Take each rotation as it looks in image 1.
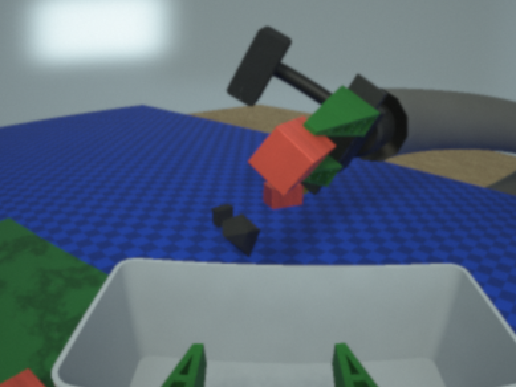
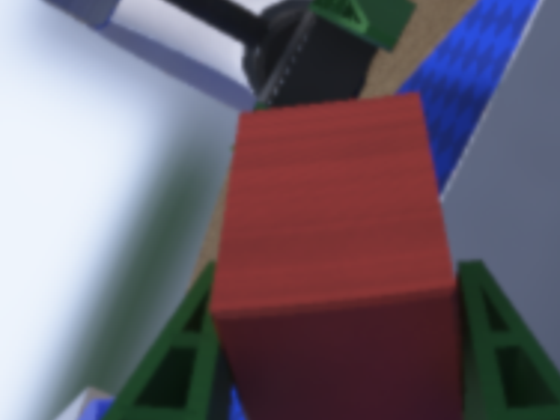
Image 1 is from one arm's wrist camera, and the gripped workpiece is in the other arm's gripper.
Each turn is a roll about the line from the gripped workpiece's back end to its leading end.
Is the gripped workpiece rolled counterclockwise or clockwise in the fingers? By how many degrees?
clockwise, 7°
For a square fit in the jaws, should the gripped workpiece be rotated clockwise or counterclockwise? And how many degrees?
counterclockwise, 7°
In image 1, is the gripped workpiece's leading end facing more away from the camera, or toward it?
toward
